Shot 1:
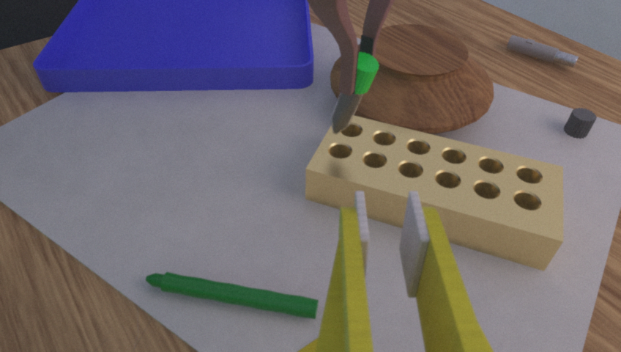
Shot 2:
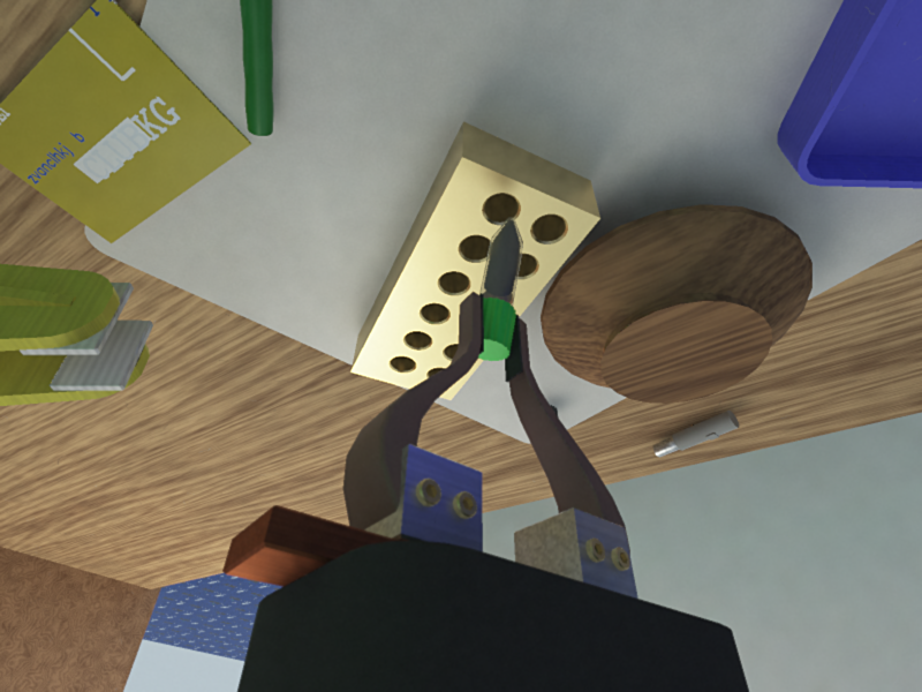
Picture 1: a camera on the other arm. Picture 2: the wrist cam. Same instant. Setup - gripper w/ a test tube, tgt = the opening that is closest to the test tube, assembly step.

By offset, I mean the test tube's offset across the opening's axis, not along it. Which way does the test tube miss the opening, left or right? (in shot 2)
right

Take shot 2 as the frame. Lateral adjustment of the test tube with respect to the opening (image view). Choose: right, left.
Left

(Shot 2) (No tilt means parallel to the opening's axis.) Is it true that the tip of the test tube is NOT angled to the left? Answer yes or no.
yes

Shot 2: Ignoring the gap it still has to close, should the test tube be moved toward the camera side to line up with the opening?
No

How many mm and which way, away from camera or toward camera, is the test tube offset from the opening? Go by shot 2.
2.6 mm toward the camera.

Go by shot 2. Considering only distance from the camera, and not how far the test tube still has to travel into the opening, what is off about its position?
It is too close to the camera

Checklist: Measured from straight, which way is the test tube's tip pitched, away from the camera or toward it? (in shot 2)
The tip is pitched 11.1° toward the camera.

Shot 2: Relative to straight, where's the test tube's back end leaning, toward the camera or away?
It's leaning away from the camera.

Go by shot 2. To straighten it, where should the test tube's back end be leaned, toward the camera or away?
It should be leaned toward the camera.
